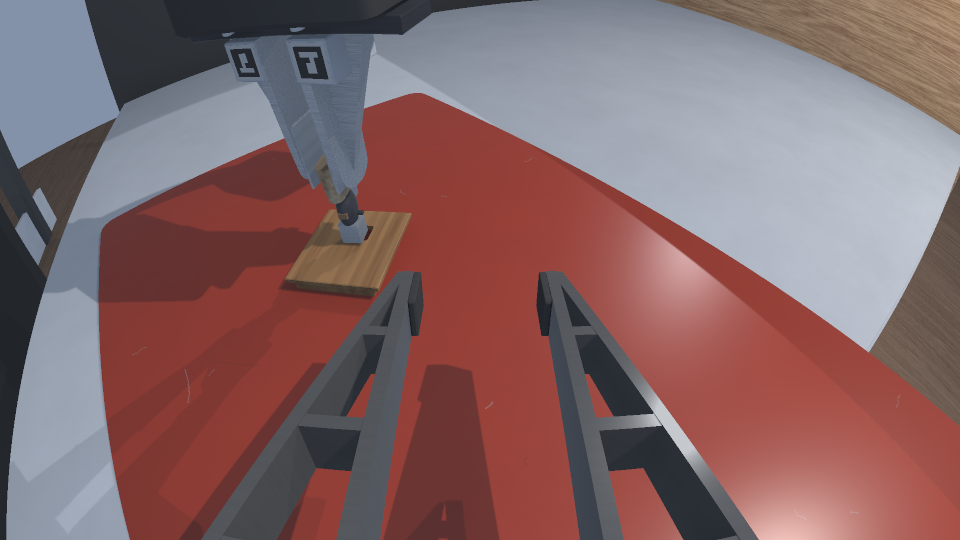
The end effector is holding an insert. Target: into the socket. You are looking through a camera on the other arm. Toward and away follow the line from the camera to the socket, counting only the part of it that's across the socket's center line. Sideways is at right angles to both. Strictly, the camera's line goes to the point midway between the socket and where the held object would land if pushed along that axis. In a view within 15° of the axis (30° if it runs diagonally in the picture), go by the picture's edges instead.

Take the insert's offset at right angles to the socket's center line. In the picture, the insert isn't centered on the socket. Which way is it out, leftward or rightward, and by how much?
Leftward, 2 mm
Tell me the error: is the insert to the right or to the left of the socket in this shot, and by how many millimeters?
To the left, 2 millimeters
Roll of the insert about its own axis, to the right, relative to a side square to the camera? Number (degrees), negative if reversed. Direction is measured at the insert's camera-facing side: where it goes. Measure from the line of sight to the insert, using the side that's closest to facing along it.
-28
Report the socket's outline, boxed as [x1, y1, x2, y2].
[344, 224, 374, 240]
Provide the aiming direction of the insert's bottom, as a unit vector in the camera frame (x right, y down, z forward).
[0.04, 0.71, 0.71]
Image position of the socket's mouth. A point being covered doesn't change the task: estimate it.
(359, 232)
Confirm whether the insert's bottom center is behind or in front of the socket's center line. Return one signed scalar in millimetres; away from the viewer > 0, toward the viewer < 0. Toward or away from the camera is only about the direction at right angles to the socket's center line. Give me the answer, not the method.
-4
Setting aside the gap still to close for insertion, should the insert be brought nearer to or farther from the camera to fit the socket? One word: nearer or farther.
farther
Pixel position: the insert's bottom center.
(355, 236)
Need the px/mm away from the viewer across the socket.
1.2
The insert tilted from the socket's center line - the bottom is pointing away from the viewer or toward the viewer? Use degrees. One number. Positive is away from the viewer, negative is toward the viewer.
2
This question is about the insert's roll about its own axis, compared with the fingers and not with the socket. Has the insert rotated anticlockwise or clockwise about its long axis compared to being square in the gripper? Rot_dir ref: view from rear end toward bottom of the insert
anticlockwise
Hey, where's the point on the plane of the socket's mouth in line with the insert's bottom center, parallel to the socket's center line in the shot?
(356, 238)
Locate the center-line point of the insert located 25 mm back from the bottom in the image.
(343, 194)
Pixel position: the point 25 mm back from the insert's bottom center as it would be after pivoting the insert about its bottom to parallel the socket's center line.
(345, 192)
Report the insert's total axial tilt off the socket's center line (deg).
2 degrees
